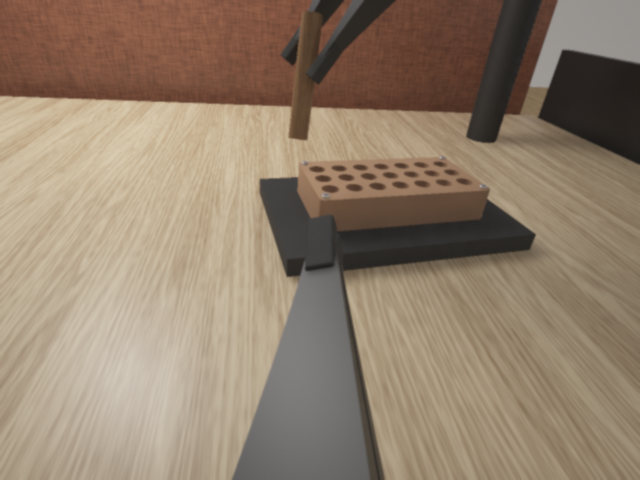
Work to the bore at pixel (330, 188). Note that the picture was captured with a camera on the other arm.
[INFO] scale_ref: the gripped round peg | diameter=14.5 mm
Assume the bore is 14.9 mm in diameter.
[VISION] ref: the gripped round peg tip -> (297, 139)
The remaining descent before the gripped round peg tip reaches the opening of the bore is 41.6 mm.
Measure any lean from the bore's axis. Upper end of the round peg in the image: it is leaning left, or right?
right
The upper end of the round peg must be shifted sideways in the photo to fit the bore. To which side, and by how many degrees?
Left, 4°
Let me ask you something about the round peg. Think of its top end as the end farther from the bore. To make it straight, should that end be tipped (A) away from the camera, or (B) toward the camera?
B
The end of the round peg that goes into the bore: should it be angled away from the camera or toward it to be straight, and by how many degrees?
Away from the camera, 16°
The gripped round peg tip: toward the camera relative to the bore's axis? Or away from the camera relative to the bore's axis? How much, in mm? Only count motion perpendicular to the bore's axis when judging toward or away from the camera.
Toward, 7.3 mm
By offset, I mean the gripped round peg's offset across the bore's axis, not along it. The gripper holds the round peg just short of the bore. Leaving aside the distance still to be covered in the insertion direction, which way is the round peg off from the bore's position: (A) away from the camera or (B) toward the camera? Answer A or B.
B
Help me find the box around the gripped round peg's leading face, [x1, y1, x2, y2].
[288, 137, 307, 140]
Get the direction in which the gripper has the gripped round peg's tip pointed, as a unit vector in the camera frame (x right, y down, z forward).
[-0.14, 0.95, 0.29]
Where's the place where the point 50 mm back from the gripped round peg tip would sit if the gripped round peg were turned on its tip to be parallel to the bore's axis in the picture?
(300, 65)
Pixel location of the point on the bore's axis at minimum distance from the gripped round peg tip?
(334, 138)
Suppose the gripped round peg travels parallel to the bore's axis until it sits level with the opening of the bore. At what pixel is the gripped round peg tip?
(296, 190)
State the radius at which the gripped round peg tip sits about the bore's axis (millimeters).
28.5 mm
